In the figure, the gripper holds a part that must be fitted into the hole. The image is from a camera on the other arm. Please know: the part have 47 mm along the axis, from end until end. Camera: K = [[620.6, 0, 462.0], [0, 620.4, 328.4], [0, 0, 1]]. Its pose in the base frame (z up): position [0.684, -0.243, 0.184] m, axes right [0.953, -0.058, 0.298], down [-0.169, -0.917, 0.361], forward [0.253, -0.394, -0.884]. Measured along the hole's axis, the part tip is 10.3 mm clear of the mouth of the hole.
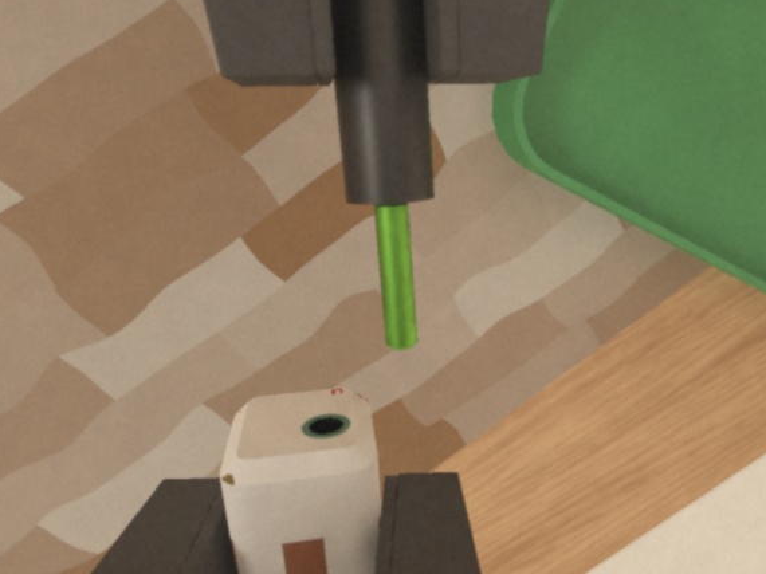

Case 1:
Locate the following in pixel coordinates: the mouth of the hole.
(326, 425)

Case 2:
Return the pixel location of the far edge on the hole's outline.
(326, 417)

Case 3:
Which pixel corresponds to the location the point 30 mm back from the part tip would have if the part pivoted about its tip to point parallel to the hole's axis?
(388, 87)

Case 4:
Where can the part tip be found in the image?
(402, 346)

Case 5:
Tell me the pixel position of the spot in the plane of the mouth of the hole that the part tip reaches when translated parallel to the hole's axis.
(405, 419)

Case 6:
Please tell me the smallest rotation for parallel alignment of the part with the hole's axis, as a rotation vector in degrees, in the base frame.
[4, 0, -1]

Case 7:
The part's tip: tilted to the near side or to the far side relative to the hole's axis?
near side

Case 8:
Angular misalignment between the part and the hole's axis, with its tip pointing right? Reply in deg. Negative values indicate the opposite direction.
1

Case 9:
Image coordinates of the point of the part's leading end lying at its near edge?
(403, 350)

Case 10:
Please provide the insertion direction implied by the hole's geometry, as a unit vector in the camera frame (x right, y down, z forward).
[0.01, 0.93, 0.35]

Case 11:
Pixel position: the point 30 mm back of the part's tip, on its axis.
(381, 88)

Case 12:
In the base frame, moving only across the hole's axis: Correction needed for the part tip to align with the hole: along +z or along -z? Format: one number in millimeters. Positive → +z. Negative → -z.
-1.7

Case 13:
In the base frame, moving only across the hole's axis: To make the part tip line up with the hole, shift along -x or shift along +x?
-x

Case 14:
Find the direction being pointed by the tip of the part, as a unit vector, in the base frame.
[-0.04, -0.99, 0.10]

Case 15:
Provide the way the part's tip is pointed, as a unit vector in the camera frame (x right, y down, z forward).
[0.04, 0.95, 0.30]

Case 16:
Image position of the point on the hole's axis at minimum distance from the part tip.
(318, 352)
